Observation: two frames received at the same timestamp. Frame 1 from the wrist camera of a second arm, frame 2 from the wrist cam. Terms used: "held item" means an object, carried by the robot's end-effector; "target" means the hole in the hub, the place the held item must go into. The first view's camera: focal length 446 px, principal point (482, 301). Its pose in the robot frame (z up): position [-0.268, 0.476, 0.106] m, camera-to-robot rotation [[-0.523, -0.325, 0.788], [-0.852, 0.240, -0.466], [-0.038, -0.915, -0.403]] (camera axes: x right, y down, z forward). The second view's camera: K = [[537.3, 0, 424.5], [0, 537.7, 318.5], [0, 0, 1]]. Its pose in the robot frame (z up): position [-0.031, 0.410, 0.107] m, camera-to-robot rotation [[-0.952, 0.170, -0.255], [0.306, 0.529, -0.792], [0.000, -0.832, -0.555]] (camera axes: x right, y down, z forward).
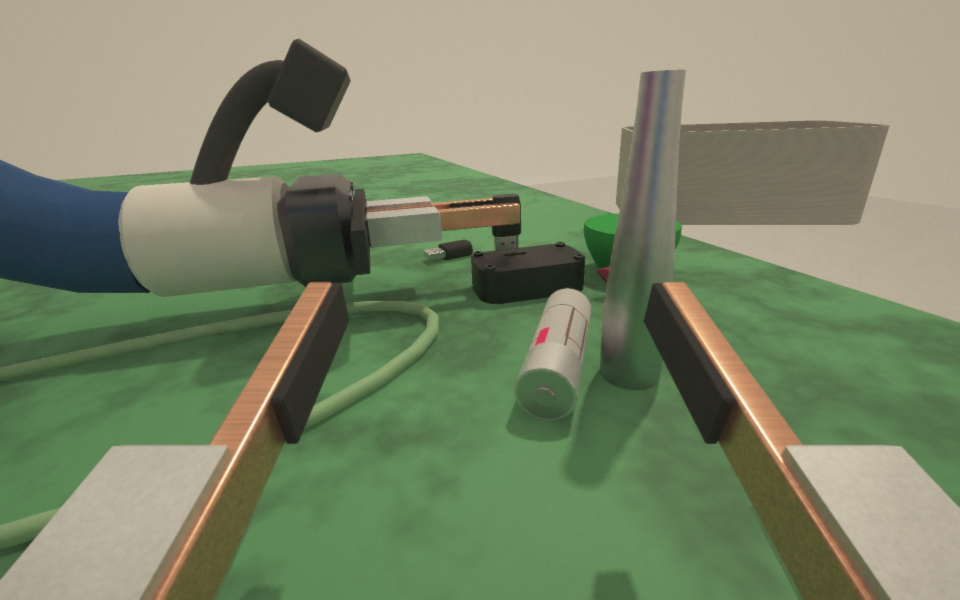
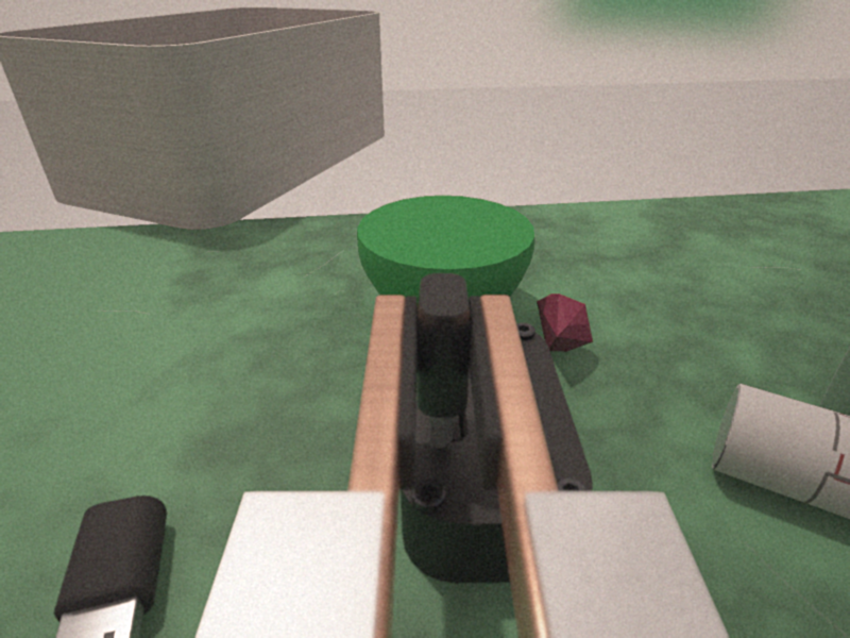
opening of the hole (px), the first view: (515, 254)
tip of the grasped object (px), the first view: (506, 249)
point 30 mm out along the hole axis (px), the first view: (514, 203)
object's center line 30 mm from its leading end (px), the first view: (505, 198)
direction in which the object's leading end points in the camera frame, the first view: [0.04, 0.91, 0.40]
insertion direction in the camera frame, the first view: [0.04, 0.91, 0.40]
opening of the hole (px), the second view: (455, 417)
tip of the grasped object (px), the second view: (440, 422)
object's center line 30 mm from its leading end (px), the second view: (443, 299)
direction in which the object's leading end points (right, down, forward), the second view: [0.00, 0.83, 0.56]
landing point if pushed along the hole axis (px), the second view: (440, 431)
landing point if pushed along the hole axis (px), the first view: (506, 253)
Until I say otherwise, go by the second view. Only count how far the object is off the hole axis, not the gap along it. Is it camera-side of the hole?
Yes.
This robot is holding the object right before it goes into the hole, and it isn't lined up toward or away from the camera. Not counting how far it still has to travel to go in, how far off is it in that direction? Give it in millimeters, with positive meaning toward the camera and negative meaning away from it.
+4.4 mm
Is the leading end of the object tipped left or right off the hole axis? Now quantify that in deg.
0°
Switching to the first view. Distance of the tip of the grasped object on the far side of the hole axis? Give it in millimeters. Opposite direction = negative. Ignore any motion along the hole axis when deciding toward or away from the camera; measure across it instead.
2.0
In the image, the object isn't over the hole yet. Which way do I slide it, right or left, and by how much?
Right, 5.0 mm
